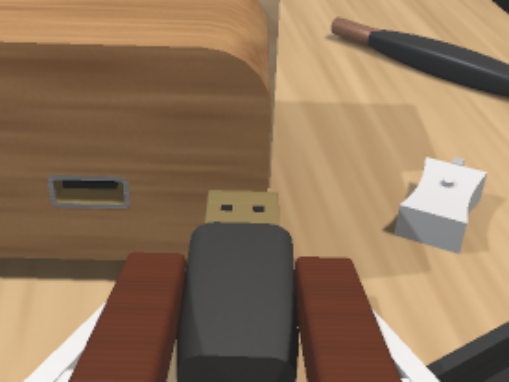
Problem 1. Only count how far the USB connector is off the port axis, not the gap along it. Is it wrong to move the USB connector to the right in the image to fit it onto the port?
Yes
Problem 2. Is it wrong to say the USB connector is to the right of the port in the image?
No
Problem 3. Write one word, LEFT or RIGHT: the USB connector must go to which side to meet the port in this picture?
LEFT
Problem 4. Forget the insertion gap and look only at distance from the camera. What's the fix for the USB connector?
Move it away from the camera.
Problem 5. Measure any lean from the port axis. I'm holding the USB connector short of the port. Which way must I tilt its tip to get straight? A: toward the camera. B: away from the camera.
A
